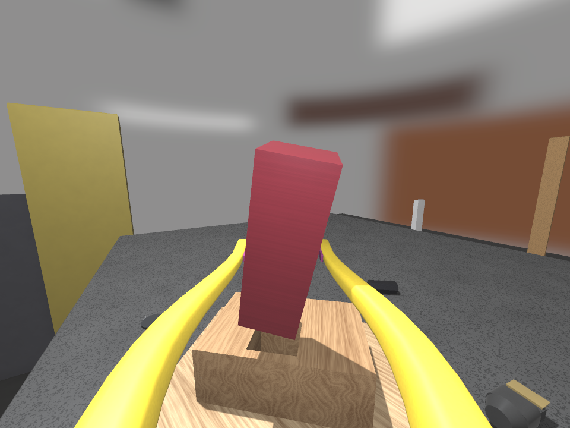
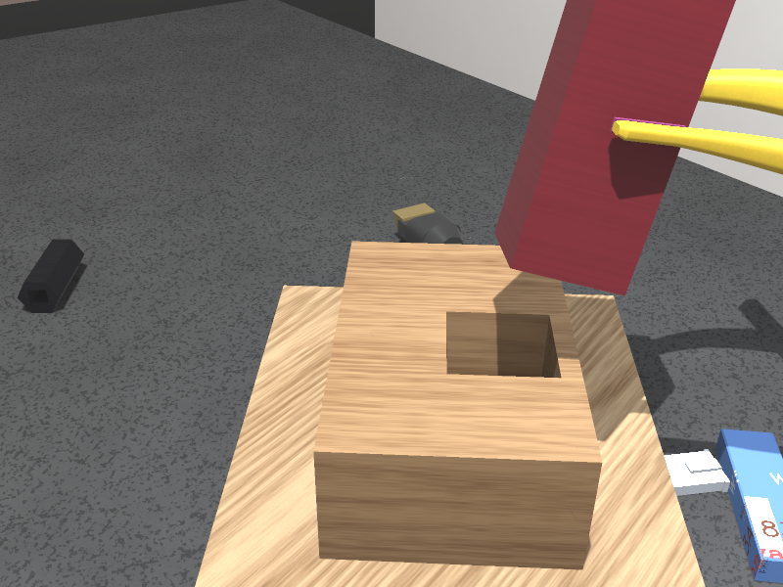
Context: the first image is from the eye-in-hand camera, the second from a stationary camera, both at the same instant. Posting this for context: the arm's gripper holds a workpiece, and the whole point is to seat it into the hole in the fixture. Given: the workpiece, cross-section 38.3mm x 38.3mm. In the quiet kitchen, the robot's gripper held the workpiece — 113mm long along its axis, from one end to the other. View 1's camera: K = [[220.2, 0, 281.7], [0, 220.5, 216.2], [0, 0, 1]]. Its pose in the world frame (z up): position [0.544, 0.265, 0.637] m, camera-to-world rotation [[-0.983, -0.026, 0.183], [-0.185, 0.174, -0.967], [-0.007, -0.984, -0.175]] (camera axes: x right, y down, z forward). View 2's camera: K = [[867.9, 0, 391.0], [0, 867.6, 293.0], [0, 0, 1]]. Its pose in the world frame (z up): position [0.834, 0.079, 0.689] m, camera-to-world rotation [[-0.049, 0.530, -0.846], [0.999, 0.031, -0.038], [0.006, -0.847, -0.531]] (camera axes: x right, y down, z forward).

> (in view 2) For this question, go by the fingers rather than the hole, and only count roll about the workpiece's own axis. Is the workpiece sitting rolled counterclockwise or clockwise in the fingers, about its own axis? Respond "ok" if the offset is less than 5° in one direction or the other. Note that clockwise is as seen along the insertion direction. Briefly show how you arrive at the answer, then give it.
Across its bottom, its midline runs from (501,249) to (609,275)
Square in the fingers, that would run from (503,252) to (606,272)
So it's rolled about 9° clockwise
=> Clockwise
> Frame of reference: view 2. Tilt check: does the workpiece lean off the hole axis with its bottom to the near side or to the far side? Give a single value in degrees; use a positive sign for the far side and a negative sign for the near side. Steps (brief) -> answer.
If it were straight, the workpiece would be seen about 61° from end-on
It's seen about 75° from end-on
Its upper end leans 75 - 61 = 14° to the far side, so its bottom points to the near side
=> -14
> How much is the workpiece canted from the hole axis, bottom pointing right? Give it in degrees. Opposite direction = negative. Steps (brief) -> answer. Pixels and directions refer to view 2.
Bottom at (556,262)
50 mm back along its center line: (605,117)
If it were straight, that would be at (573,121)
The difference has a component of 33.1 px right
At about 3.28 px/mm, that's 33.1 / 3.28 = 10.1 mm
Its upper end leans asin(10.1 / 50) = 12° that way, so its bottom points left
=> -12
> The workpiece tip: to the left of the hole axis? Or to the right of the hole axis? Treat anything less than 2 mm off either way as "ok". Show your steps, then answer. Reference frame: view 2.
Bottom at (556,262), hole at (500,342)
Gap along the axis ≈ 33.3 mm
Pushed straight in, it lands at (546,343)
Its miss has a component of 45.3 px right
Scale that way ≈ 2.84 px/mm
Offset = 45.3 / 2.84 = 16.0 mm
=> Right
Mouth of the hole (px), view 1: (276,334)
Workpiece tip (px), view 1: (272,309)
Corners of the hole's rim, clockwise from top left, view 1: (260,317), (302,322), (296,356), (246,349)
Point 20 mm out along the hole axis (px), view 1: (276,312)
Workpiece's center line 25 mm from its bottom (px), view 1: (277,283)
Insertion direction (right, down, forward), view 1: [0.01, 0.98, 0.18]
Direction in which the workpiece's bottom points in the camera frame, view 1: [-0.15, 0.89, 0.43]
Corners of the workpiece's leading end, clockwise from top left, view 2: (494,233), (596,257), (625,296), (510,268)
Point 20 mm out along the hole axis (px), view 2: (504,295)
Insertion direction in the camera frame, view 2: [-0.01, 0.85, 0.53]
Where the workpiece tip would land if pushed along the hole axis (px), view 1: (272,349)
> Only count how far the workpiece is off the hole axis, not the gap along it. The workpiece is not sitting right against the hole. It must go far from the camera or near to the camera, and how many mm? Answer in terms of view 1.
Far from the camera, by 15.9 mm.
